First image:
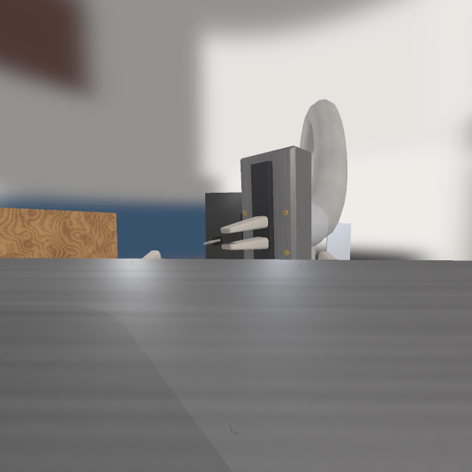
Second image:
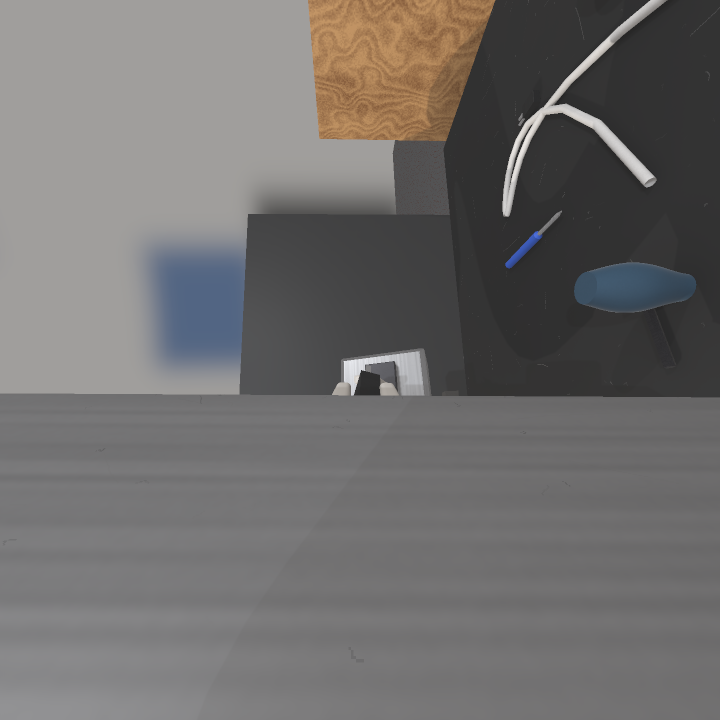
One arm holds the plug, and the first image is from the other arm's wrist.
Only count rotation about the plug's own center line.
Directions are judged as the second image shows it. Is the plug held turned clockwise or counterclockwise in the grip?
clockwise
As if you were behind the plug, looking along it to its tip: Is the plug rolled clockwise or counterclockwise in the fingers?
clockwise
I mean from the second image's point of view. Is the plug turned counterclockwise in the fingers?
no
